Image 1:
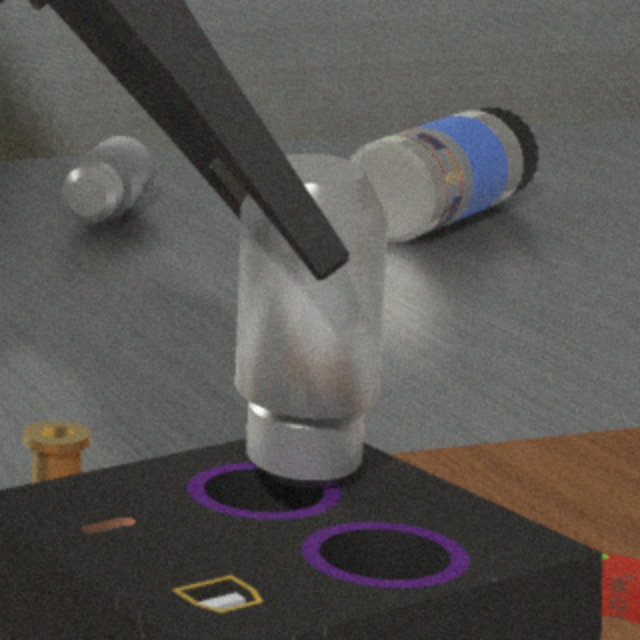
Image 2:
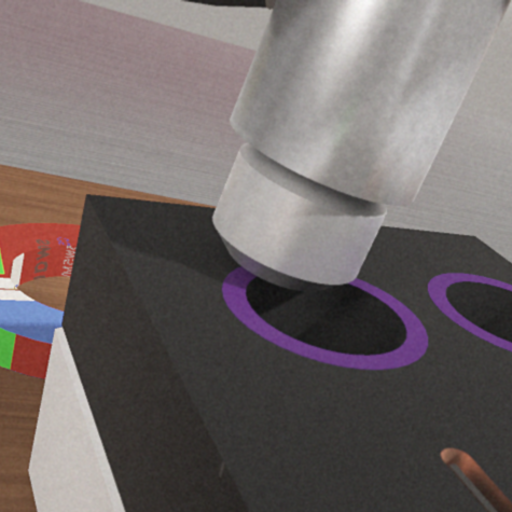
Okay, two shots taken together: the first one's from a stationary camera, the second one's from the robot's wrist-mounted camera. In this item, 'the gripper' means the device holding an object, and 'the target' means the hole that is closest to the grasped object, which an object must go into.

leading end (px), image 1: (303, 469)
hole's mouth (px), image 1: (264, 490)
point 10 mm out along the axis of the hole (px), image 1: (264, 427)
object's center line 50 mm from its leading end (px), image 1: (315, 169)
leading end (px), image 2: (278, 263)
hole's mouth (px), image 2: (328, 310)
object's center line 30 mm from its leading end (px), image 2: (383, 24)
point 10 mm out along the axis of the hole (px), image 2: (354, 229)
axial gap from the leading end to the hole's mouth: 1 mm
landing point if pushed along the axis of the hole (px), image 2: (276, 269)
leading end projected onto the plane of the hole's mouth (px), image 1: (303, 474)
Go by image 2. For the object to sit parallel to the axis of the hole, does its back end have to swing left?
yes
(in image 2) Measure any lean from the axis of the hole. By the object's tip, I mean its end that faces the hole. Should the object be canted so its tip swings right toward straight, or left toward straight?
Right
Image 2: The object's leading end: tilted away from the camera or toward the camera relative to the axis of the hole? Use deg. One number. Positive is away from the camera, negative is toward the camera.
-1
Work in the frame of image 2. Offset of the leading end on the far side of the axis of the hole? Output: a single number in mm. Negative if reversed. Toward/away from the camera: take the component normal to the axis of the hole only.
7
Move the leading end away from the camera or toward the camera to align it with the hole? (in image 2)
toward
